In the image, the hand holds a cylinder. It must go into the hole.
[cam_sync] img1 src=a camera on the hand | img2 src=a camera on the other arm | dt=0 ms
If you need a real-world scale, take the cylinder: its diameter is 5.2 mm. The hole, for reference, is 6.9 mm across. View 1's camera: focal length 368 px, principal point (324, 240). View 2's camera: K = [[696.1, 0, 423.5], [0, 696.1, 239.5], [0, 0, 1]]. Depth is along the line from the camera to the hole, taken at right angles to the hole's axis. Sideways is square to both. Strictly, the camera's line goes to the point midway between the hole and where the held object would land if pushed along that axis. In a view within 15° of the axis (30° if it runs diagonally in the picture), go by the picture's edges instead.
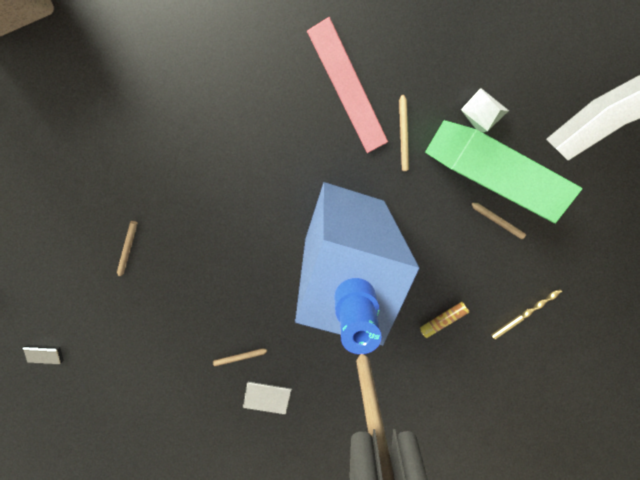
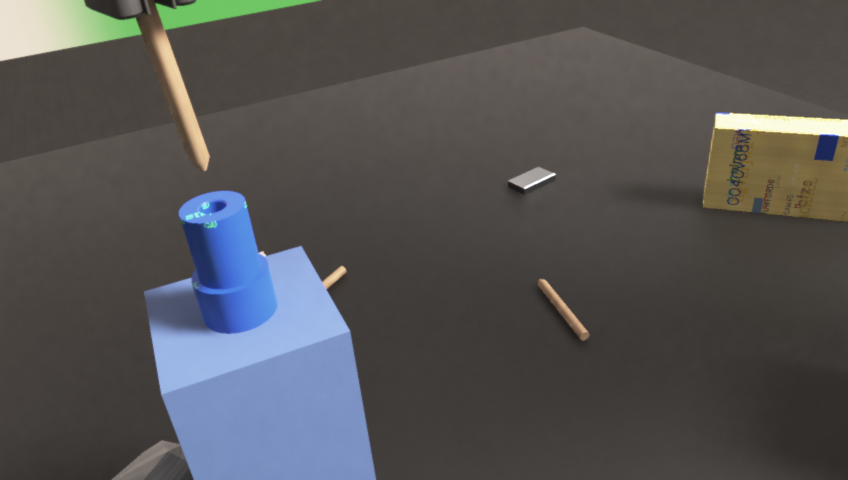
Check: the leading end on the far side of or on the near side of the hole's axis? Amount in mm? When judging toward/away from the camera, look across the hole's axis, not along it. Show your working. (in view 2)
View 2: leading end at (203, 170), hole at (212, 206)
View 1: leading end at (362, 355), hole at (361, 338)
Let g be the gap along the axis, d the offset away from view 2's camera, and s the offset to the right in view 2
s ≈ 0.3 mm
In view 2 it looks 9.5 mm out along the axis: 0.9 g + 0.44 d = 9.5
In view 1 it looks -0.7 mm across the axis (right is positive): -0.49 d - 0.87 s = -0.7
Solving: g = 10.1 mm, d = 0.9 mm
So: 0.9 mm to the far side
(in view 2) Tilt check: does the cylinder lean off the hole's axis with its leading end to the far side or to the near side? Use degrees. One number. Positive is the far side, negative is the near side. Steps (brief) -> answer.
If it were straight, the cylinder would be seen about 67° from end-on
It's seen about 70° from end-on
Its rear end leans 70 - 67 = 3° to the far side, so its leading end points to the near side
So: -3
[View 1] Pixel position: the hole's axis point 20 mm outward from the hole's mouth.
(366, 371)
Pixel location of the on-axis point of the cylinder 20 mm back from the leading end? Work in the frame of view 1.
(369, 396)
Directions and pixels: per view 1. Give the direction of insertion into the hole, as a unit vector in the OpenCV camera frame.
[0.00, -0.39, 0.92]
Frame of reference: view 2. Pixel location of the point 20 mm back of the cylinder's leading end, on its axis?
(176, 95)
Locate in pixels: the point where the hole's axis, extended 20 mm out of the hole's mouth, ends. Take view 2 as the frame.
(192, 135)
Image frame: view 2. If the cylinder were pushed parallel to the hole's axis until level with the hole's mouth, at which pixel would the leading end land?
(212, 204)
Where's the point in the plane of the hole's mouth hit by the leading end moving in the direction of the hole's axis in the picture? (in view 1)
(359, 339)
